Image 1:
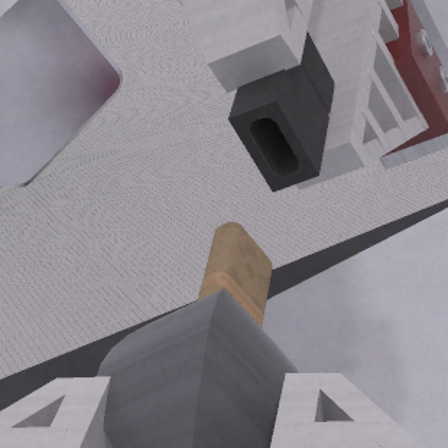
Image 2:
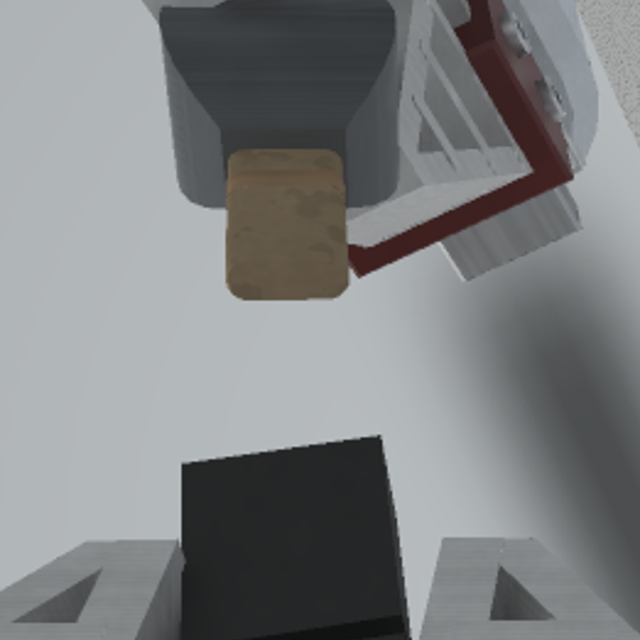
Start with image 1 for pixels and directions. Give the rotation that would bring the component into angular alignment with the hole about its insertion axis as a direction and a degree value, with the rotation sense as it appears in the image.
clockwise 6.8 deg
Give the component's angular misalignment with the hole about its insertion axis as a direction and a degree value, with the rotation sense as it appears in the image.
anticlockwise 6.8 deg
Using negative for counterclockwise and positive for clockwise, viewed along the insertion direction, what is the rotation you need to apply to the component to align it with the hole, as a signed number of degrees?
+6.8°
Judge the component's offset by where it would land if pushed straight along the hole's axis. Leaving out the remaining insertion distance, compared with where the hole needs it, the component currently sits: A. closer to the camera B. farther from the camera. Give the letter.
B
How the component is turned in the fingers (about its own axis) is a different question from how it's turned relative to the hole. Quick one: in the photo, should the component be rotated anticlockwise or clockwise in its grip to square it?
It should be rotated clockwise in its grip.
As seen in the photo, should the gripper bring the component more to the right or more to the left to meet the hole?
It should bring it more to the right.
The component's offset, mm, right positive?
-0.6 mm
